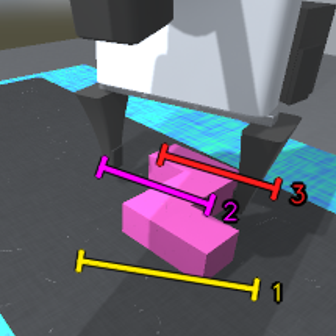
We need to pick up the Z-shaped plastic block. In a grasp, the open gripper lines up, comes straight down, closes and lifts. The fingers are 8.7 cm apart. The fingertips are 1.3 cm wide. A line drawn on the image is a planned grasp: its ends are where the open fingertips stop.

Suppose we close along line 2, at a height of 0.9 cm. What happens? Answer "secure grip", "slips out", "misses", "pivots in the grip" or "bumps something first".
bumps something first
